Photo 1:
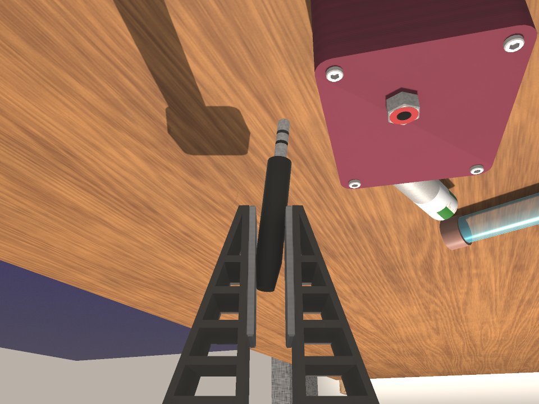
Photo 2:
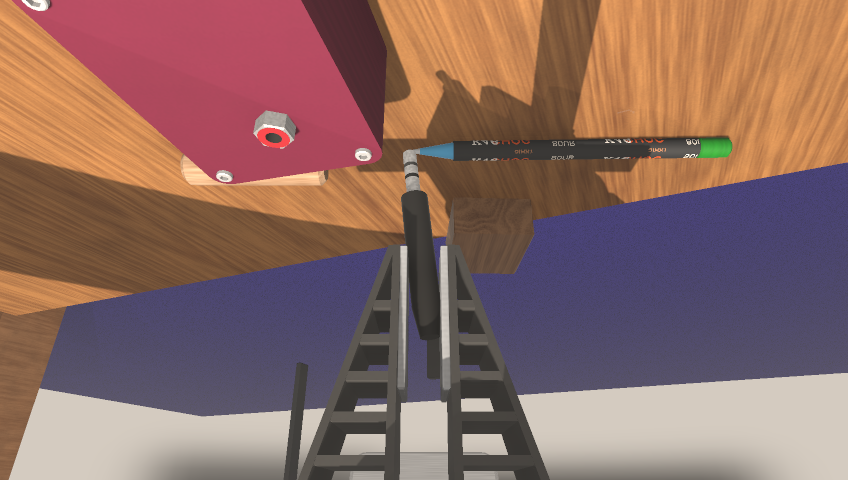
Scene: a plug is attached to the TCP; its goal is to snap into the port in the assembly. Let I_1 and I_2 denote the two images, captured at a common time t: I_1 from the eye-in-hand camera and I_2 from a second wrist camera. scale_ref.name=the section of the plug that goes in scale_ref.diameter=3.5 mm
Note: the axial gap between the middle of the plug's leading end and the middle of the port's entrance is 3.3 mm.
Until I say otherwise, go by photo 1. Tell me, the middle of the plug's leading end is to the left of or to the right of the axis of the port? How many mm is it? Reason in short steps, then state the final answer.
Leading end at [284, 121], port at [403, 115]
Gap along the axis ≈ 3.3 mm
Pushed straight in, it lands at [284, 112]
Its miss has a component of 119.1 px left
Scale that way ≈ 3.44 px/mm
Offset = 119.1 / 3.44 = 34.6 mm
Answer: left, 34.6 mm

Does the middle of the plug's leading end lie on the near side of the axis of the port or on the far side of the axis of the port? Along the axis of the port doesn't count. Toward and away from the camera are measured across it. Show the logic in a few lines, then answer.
Photo 1: leading end at [284, 121], port at [403, 115]
Photo 2: leading end at [409, 152], port at [273, 137]
Let g be the gap along the axis, d the offset away from photo 1's camera, and s the offset to the right in photo 1
s ≈ -34.6 mm
In photo 1 it looks -5.3 mm out along the axis: 0.81 g + 0.58 d + 0.09 s = -5.3
In photo 2 it looks -3.7 mm out along the axis: 0.8 g - 0.51 d + 0.31 s = -3.7
Solving: g = 3.4 mm, d = -8.5 mm
Answer: near side

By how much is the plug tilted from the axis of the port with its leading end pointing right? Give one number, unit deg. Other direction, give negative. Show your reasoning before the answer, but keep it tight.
Leading end at [284, 121]
50 mm back along its center line: [265, 289]
If it were straight, that would be at [286, 290]
The difference has a component of 21.0 px left
At about 4.08 px/mm, that's 21.0 / 4.08 = 5.1 mm
Its tail end leans asin(5.1 / 50) = 6° that way, so its leading end points right
Answer: 6

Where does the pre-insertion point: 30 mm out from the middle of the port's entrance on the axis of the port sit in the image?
[418, 206]

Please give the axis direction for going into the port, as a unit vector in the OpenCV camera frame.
[0.00, -0.89, 0.45]

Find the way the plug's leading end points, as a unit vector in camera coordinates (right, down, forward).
[0.10, -0.89, 0.44]

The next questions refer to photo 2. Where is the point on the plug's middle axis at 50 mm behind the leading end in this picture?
[429, 337]

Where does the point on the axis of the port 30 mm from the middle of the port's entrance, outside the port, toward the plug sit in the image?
[256, 239]

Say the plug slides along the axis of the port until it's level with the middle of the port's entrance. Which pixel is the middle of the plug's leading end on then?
[409, 142]

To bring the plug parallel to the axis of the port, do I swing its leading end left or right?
right
